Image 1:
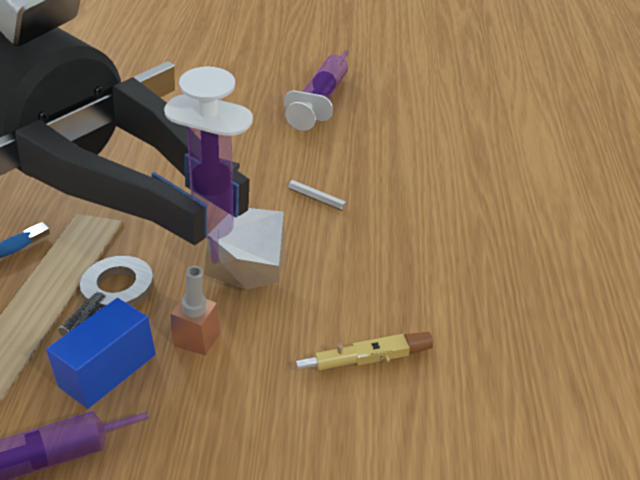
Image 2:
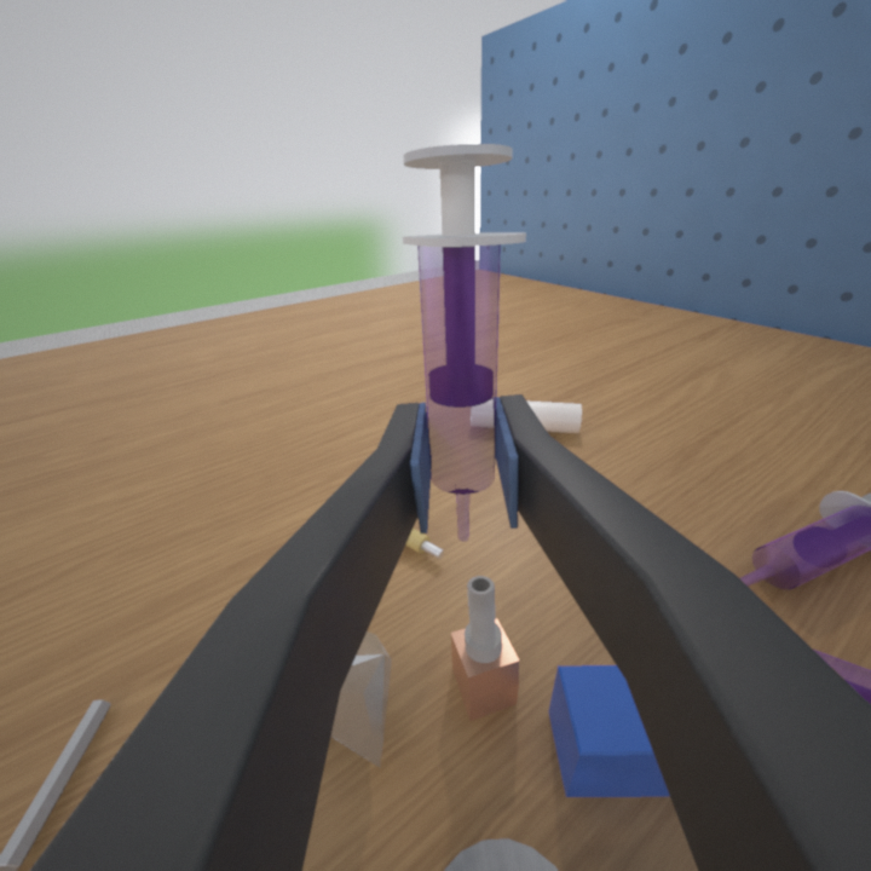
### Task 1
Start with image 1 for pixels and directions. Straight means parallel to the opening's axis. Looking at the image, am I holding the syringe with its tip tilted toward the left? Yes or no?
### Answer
No
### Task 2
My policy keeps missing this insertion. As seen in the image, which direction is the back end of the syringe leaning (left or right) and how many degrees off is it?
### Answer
Left, 3 degrees
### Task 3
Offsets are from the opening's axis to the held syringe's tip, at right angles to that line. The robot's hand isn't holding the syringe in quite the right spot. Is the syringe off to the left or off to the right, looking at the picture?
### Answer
It's off to the right.
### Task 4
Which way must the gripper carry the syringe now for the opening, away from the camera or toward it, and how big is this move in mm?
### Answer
Away from the camera, 3 mm.
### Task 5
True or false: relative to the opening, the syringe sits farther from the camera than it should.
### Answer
False
